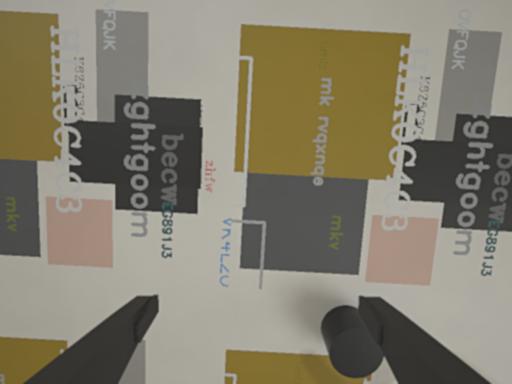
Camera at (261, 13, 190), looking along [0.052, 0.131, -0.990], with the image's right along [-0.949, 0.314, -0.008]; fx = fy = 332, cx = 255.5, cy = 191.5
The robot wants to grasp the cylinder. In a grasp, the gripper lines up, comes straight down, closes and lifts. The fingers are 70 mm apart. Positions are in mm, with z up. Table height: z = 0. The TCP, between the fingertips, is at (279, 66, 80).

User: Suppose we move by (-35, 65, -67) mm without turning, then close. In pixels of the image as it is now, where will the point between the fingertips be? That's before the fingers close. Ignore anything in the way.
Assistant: (352, 332)

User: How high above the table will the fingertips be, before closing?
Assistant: 13 mm

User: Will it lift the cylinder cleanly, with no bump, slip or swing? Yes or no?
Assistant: Yes
